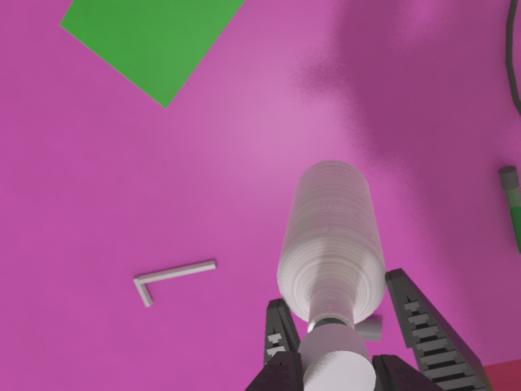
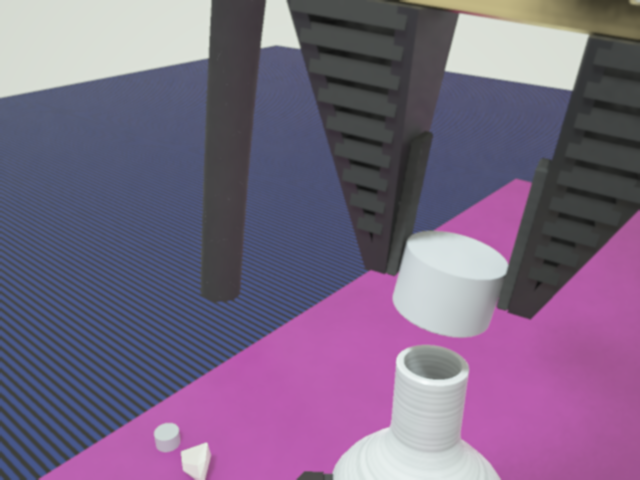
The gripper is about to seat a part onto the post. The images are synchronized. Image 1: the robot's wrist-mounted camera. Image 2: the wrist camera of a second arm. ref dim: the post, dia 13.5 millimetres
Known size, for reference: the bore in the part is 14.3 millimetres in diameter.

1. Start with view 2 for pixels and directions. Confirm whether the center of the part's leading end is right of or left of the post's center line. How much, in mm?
0.4 mm right
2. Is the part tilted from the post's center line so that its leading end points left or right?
left
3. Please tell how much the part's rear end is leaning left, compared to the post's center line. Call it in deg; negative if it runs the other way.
-9.2
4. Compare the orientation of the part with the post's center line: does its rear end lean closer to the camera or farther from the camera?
closer
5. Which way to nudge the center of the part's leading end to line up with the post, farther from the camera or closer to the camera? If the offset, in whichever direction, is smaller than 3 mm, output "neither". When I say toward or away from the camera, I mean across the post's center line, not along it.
neither
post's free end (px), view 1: (331, 334)
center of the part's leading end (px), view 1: (331, 351)
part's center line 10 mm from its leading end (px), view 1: (338, 376)
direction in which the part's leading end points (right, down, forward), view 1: [-0.03, -0.33, 0.94]
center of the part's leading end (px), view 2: (440, 309)
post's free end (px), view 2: (432, 363)
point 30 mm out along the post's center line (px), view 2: (448, 213)
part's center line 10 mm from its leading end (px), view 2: (454, 262)
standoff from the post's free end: 10.6 mm
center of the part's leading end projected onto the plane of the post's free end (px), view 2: (435, 358)
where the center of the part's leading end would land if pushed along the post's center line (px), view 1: (331, 329)
